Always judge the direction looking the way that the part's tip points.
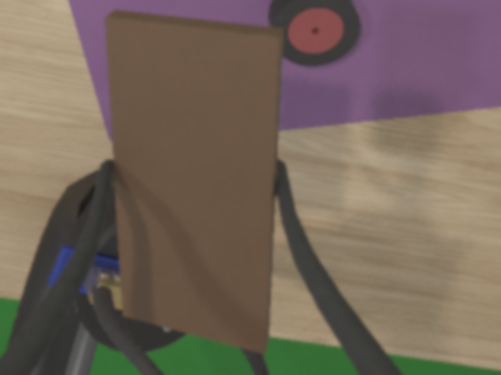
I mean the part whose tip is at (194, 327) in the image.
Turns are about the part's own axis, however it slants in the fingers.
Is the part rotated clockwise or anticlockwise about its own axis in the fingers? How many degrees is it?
18° clockwise
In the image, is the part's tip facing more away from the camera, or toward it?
Away
